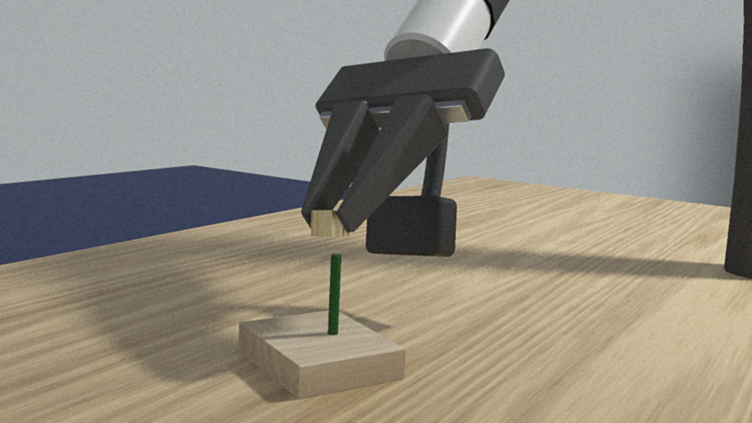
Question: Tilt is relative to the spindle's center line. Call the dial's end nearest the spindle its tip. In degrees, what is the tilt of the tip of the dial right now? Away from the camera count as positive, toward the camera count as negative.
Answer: -10°

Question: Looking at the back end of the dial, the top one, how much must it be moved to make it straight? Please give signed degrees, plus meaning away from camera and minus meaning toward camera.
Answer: -10°

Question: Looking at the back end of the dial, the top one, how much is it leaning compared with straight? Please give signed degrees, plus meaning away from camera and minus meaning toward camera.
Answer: +10°

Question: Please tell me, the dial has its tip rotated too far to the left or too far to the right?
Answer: Too far to the right.

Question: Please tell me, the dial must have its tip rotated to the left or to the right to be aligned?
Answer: To the left.

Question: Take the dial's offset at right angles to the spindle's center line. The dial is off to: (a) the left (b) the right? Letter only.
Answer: a
